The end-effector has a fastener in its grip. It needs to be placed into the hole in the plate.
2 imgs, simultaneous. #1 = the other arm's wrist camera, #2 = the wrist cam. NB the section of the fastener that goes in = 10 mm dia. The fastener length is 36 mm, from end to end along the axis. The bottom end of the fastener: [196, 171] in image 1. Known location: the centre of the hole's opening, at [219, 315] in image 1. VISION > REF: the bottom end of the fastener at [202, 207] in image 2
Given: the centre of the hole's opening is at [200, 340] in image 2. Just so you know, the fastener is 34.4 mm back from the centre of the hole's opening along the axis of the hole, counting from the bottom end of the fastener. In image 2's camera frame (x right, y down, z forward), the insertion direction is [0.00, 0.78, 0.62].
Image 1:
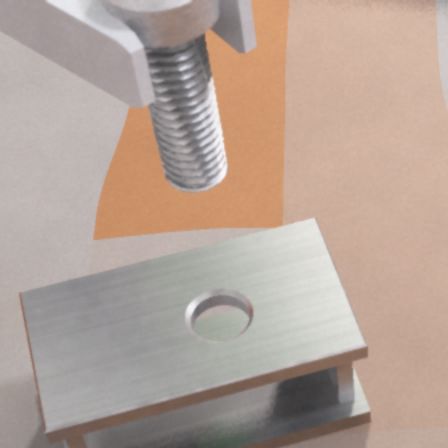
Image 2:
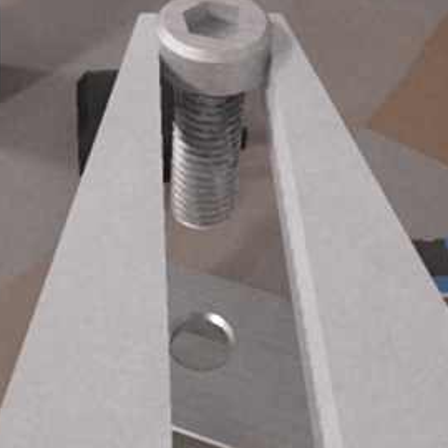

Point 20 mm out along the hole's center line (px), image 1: [203, 238]
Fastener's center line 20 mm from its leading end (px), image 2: [208, 111]
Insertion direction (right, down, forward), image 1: [0.04, 0.57, 0.82]
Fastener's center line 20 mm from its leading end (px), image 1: [175, 67]
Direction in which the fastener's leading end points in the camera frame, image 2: [0.00, 0.78, 0.62]
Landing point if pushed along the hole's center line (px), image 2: [193, 340]
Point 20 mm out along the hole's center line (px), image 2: [205, 267]
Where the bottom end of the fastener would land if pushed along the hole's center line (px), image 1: [224, 311]
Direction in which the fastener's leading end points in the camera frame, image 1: [0.04, 0.57, 0.82]
